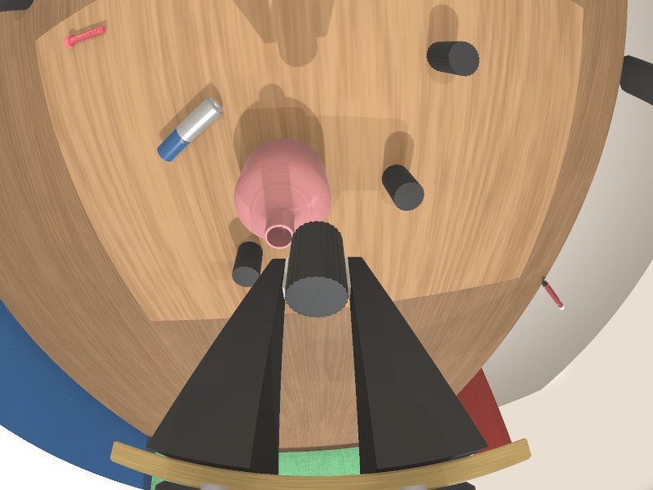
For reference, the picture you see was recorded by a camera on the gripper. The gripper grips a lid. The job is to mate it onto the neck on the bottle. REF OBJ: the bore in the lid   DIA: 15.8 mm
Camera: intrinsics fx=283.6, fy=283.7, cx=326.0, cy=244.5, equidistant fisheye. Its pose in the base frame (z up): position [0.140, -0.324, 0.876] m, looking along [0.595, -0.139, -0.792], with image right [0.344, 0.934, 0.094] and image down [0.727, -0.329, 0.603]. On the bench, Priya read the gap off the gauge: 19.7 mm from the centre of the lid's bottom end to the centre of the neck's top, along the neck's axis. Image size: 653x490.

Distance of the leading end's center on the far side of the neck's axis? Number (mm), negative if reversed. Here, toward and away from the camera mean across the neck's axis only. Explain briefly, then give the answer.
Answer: Leading end at (317, 242), neck at (279, 237)
Gap along the axis ≈ 19.7 mm
Pushed straight on, it lands at (314, 217)
Its miss has a component of 19.4 px to the near side
Scale that way ≈ 1.73 px/mm
Offset = 19.4 / 1.73 = 11.2 mm
Final answer: -11.2
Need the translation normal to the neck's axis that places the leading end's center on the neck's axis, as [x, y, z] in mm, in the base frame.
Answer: [3.6, -20.1, 0.0]
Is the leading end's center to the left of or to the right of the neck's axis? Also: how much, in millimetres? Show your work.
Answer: Leading end at (317, 242), neck at (279, 237)
Gap along the axis ≈ 19.7 mm
Pushed straight on, it lands at (314, 217)
Its miss has a component of 35.3 px right
Scale that way ≈ 2.08 px/mm
Offset = 35.3 / 2.08 = 17.0 mm
Final answer: Right, 17.0 mm
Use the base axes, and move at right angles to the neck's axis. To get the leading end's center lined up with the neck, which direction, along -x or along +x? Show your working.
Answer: Move right ≈ -17.0 mm, along [0.39, 0.92, 0.00]
Move to the far side ≈ 11.2 mm, along [0.92, -0.39, 0.00]
x: -17.0 × 0.39 + 11.2 × 0.92 = 3.7 mm
Final answer: +x
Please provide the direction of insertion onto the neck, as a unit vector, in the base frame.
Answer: [0.00, 0.00, -1.00]
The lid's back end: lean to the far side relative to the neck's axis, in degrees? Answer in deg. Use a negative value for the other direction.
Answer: +2
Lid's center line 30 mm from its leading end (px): (316, 297)
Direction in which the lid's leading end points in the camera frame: [-0.02, -0.63, 0.78]
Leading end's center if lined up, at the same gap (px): (277, 263)
